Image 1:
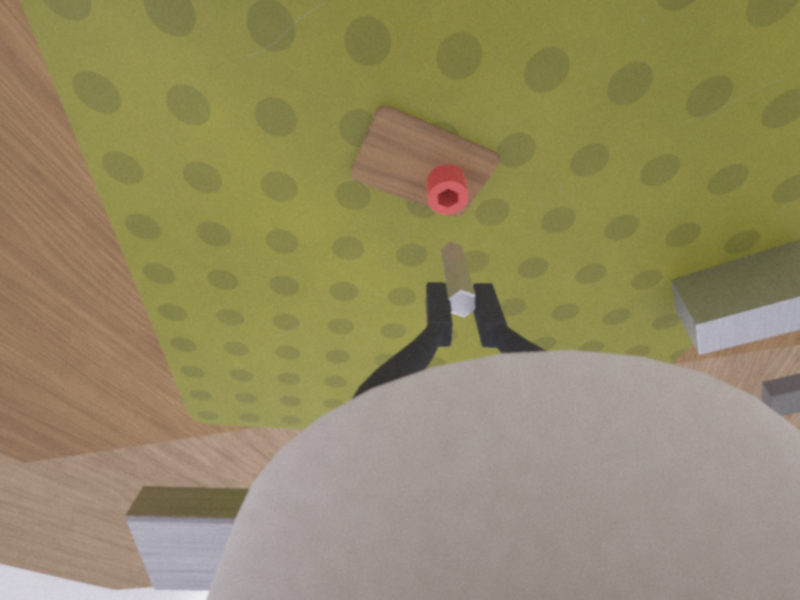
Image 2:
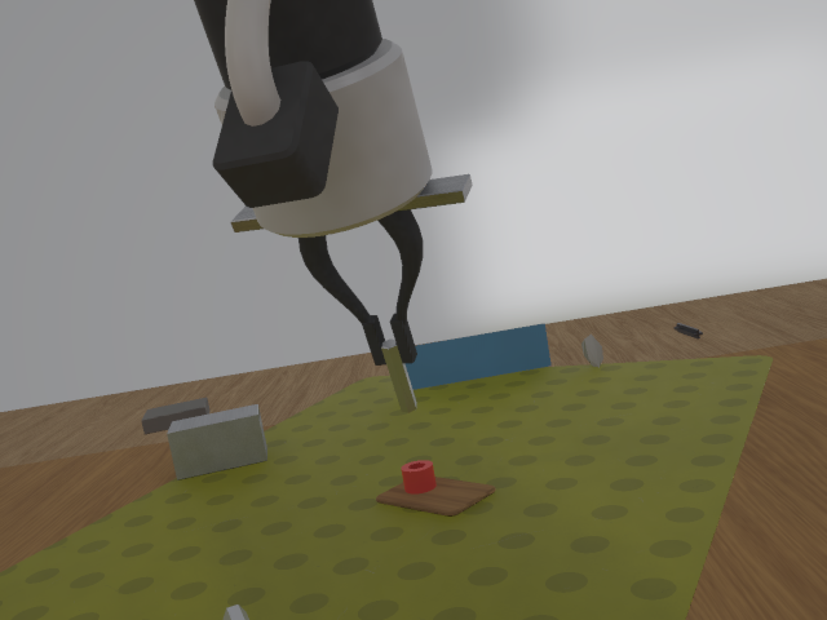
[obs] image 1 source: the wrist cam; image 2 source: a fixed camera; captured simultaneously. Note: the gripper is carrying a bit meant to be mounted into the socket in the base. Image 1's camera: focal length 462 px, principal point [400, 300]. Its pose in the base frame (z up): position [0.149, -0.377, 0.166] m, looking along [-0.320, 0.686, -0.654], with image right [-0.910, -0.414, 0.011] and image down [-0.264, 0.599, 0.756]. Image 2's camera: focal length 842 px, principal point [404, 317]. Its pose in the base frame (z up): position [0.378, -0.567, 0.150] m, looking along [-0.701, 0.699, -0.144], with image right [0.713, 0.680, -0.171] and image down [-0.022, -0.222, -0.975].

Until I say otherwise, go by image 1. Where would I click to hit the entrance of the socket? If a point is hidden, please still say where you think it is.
[448, 198]
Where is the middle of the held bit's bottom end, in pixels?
[451, 252]
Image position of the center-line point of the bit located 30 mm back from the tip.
[459, 289]
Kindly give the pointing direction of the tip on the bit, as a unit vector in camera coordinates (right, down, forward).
[0.02, -0.47, 0.88]
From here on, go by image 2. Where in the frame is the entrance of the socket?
[416, 465]
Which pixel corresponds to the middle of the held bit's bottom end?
[409, 408]
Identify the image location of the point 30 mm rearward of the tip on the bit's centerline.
[394, 359]
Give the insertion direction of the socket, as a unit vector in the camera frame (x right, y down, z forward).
[0.17, 0.97, 0.14]
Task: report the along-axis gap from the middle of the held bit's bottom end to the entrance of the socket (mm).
29.6 mm
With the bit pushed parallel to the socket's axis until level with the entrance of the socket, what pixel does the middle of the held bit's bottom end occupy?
[419, 464]
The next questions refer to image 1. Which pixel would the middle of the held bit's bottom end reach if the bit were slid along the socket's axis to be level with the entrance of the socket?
[445, 202]
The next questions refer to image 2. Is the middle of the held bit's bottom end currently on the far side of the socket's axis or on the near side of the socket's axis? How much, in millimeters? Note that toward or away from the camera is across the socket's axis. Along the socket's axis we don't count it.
Far side, 1.4 mm
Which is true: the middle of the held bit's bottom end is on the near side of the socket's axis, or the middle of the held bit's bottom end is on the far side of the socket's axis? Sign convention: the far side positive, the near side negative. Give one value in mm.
1.4
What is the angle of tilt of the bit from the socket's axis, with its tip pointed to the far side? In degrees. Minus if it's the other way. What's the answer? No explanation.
20.6
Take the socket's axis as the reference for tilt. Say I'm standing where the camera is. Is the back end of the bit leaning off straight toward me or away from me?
Toward
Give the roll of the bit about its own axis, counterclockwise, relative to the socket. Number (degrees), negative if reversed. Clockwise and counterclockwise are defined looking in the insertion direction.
4.5
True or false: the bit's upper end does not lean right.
true
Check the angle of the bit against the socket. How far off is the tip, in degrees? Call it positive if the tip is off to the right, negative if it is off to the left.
+6.0°
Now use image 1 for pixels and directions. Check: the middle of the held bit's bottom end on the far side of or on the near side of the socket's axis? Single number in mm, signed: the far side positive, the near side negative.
1.7
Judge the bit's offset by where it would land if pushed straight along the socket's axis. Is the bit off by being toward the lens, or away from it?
Away from the lens, 1.7 mm.
